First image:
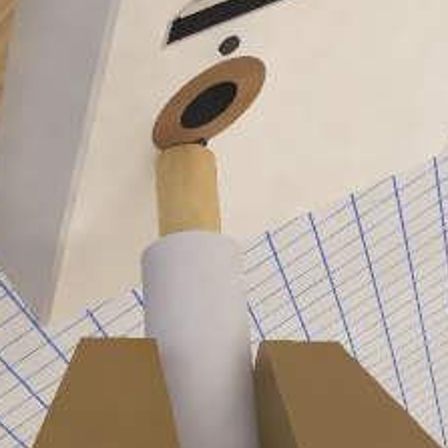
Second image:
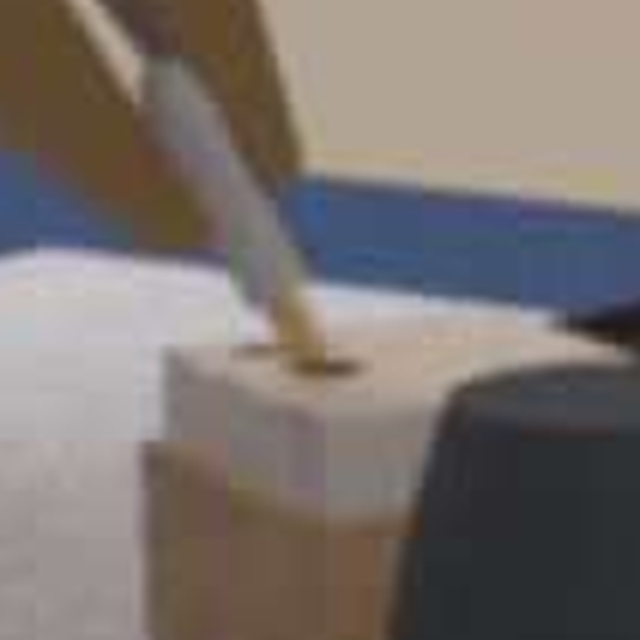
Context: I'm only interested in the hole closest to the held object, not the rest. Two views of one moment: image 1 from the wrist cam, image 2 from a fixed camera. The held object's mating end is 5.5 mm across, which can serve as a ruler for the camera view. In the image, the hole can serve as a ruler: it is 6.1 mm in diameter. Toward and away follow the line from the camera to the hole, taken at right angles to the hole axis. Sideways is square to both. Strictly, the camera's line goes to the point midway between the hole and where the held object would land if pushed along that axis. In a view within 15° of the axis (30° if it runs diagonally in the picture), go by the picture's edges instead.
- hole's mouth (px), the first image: (208, 105)
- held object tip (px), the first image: (184, 154)
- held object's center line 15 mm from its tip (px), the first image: (194, 296)
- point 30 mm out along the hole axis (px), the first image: (405, 359)
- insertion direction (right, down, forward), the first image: [-0.46, -0.78, 0.42]
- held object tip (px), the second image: (312, 359)
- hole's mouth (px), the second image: (325, 367)
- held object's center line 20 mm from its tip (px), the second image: (245, 234)
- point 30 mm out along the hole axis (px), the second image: (319, 140)
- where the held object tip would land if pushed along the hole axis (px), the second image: (313, 373)
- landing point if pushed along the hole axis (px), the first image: (172, 138)
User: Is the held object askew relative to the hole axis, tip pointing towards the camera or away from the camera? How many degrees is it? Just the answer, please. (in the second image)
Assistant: 15° away
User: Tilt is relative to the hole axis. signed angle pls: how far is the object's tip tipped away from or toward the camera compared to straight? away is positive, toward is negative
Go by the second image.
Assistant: +15°
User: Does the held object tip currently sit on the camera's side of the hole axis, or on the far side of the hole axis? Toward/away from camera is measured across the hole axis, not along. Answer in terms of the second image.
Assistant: camera's side
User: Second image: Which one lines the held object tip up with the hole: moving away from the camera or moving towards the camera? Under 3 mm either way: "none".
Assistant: away
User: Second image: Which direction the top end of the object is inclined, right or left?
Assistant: It is inclined to the left.
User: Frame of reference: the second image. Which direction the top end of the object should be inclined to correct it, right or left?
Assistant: It should be inclined to the right.
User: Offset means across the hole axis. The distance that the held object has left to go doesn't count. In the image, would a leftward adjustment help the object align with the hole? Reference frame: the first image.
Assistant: No
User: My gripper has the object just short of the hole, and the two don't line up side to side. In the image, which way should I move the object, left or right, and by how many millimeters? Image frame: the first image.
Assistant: Right, 4.3 mm
